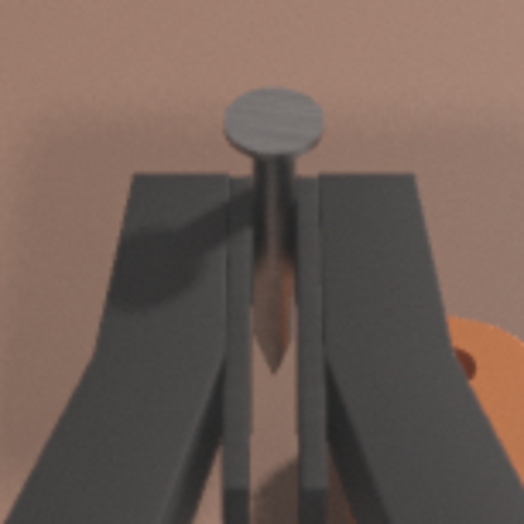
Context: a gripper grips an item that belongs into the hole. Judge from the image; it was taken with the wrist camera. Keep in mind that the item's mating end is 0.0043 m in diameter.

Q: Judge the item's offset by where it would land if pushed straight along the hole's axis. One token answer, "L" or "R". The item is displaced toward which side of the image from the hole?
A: L
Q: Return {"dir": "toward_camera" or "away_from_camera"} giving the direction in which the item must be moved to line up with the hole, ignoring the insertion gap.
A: {"dir": "away_from_camera"}
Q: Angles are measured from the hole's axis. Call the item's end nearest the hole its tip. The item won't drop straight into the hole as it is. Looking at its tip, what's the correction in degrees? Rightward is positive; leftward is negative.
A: -5°
